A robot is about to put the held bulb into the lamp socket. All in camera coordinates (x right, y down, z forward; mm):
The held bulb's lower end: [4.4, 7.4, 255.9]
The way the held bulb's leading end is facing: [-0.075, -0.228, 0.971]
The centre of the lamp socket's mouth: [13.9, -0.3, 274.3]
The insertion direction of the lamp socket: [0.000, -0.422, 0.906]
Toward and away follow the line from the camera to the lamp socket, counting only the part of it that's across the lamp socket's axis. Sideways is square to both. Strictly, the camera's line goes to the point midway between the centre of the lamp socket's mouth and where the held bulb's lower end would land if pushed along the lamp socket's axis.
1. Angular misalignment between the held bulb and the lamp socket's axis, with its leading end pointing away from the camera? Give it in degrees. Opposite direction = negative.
11
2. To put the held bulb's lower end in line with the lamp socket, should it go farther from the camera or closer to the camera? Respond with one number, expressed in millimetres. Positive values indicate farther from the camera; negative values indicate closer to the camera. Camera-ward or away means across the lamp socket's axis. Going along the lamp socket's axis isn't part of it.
1.6
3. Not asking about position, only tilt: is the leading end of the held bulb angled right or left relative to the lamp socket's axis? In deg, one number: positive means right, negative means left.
-5
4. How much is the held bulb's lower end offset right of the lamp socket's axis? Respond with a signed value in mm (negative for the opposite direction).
-9.4
